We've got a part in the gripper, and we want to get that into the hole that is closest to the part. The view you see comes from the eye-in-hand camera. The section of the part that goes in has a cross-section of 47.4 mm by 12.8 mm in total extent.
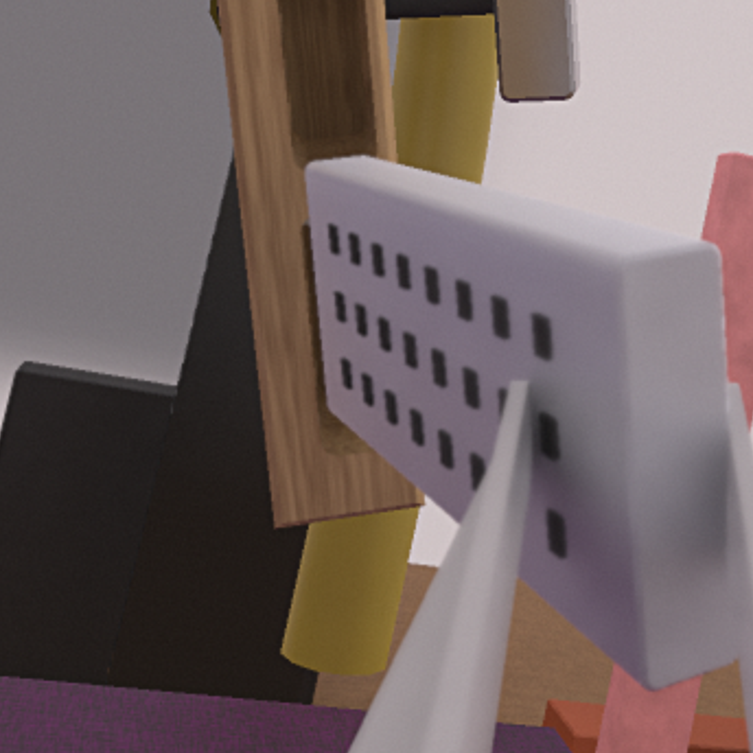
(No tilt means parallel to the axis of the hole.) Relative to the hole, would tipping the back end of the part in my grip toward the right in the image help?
No
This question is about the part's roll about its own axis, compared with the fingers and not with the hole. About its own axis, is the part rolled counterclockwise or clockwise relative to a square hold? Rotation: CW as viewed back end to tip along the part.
Counterclockwise
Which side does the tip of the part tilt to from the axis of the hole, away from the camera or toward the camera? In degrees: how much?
Away, 3°
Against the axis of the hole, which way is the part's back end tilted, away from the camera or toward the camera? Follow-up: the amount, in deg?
Toward, 3°
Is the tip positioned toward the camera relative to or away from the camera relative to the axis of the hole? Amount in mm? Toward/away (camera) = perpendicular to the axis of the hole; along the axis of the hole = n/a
Toward, 15.5 mm
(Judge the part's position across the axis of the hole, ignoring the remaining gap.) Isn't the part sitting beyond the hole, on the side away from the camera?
No
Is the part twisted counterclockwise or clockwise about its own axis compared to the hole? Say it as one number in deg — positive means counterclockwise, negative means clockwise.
0
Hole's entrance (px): (352, 335)
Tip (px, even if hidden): (349, 284)
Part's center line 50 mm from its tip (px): (445, 337)
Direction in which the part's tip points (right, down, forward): [-0.48, -0.09, 0.87]
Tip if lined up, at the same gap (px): (356, 363)
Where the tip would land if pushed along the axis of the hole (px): (345, 260)
